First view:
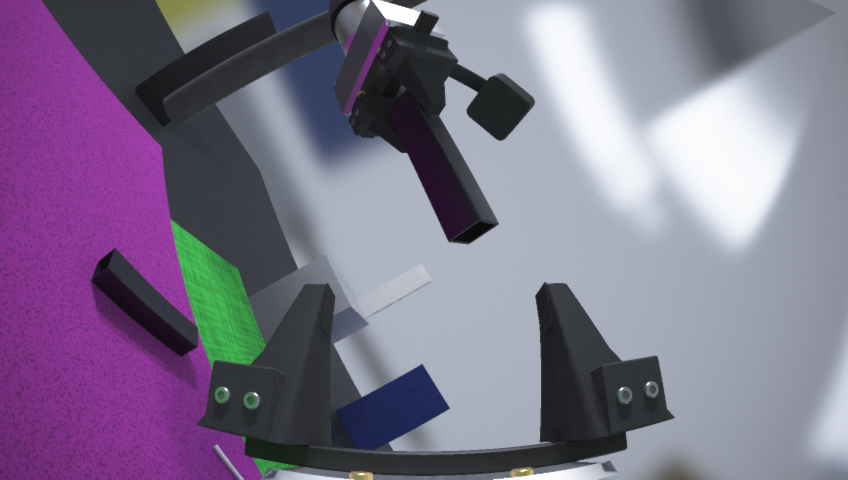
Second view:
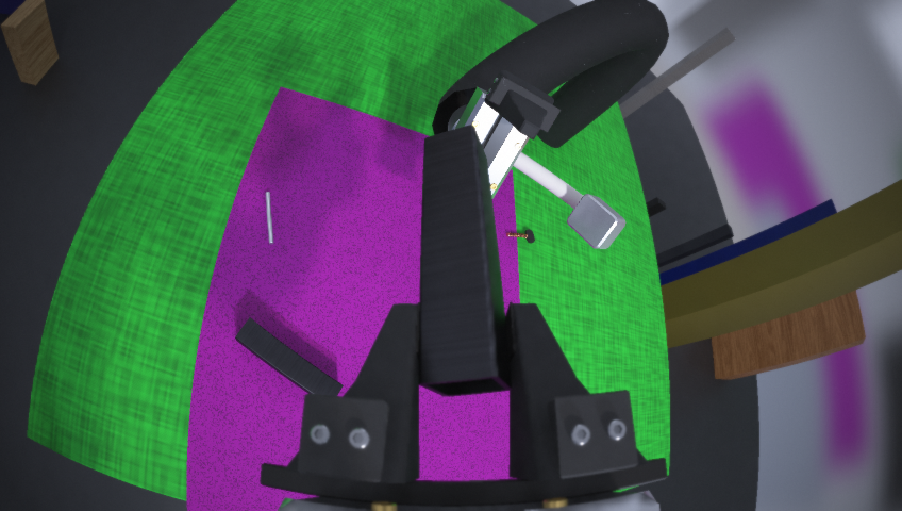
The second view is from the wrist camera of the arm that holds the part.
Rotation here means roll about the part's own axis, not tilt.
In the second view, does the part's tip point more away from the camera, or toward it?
away

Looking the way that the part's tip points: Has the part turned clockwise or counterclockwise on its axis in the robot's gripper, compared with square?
counterclockwise

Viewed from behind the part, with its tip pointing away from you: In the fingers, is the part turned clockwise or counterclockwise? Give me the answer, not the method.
counterclockwise

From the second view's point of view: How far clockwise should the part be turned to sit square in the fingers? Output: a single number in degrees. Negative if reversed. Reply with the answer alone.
+19
